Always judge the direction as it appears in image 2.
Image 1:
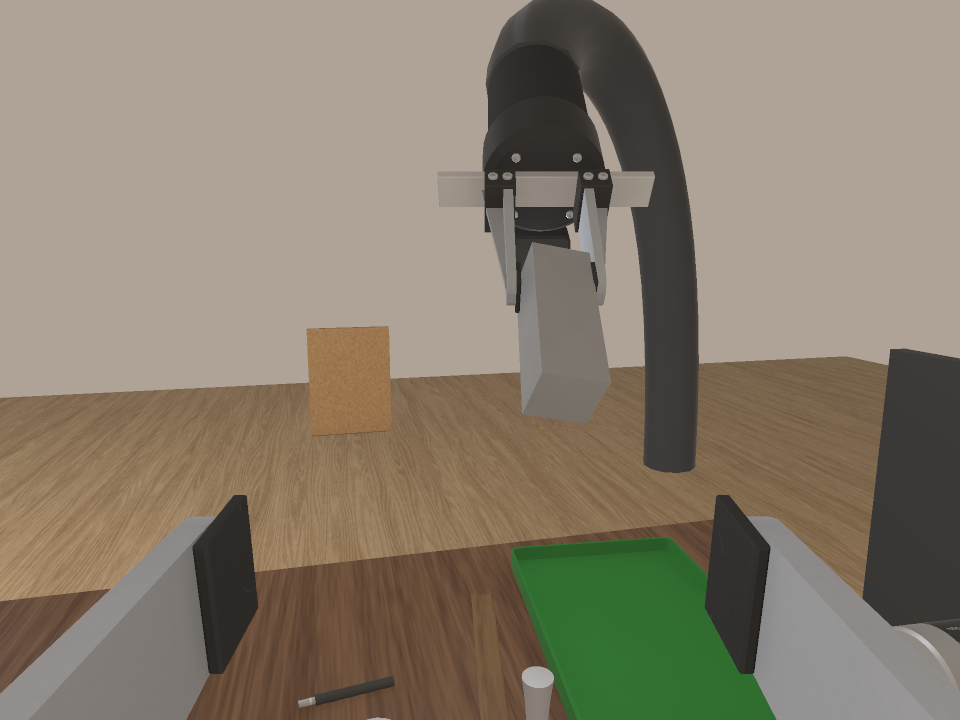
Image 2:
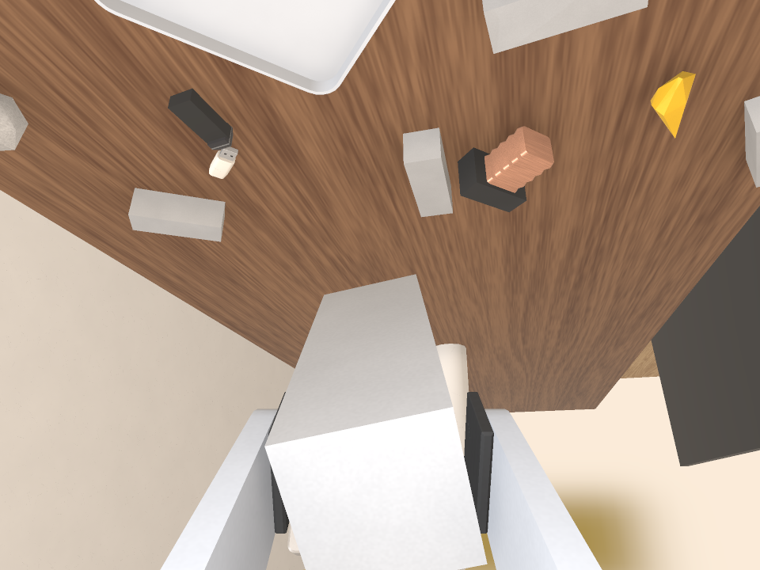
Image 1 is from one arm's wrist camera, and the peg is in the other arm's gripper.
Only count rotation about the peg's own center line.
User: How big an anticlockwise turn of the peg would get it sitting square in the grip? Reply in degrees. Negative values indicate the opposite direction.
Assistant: -13

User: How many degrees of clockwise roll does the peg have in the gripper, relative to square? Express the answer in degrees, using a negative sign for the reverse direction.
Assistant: -13
